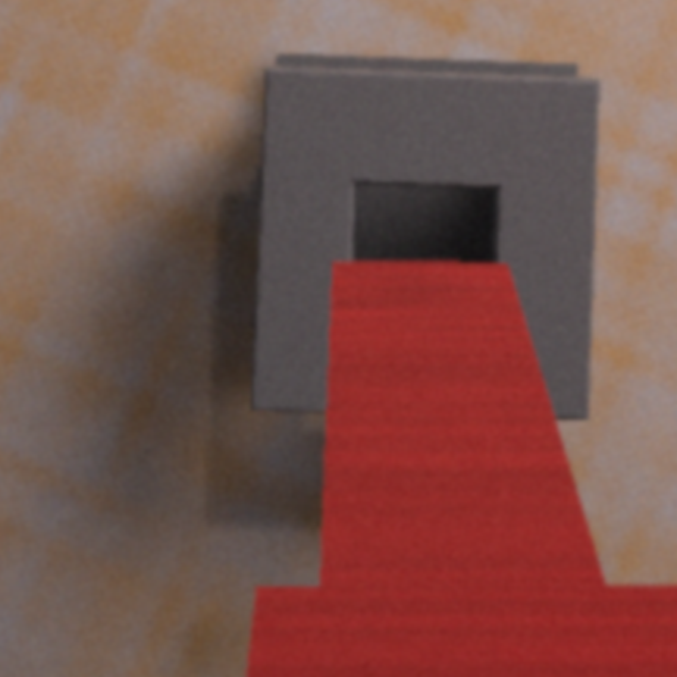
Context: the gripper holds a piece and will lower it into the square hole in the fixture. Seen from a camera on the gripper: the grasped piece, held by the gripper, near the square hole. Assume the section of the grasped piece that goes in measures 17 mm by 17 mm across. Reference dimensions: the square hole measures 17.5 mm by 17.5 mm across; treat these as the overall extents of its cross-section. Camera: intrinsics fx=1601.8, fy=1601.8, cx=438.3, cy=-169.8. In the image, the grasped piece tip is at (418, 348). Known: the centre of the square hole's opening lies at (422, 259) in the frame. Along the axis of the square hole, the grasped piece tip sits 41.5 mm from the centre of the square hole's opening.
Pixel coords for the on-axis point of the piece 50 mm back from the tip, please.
(449, 625)

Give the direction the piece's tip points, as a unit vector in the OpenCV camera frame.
[-0.05, -0.04, 1.00]

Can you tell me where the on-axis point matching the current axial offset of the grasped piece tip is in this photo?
(433, 346)

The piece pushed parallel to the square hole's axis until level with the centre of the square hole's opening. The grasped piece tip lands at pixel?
(410, 260)

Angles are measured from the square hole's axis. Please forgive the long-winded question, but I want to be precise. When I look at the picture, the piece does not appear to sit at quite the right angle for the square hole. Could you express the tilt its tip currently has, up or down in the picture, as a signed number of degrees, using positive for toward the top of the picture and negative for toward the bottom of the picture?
+6°

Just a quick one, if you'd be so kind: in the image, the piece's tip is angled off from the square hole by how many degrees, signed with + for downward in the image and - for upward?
-6°

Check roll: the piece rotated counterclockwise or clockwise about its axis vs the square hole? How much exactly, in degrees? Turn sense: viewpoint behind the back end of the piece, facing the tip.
Counterclockwise, 1°
